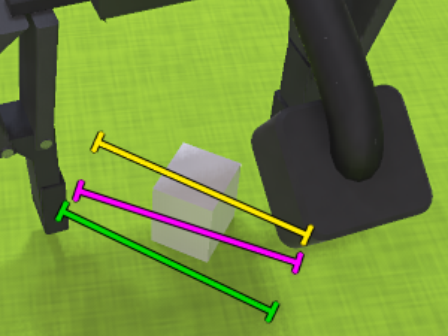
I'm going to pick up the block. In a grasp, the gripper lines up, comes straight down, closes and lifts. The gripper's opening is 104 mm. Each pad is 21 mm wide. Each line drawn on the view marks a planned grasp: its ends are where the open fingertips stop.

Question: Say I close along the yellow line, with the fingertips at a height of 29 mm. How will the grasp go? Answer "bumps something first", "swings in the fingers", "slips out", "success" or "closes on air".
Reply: success
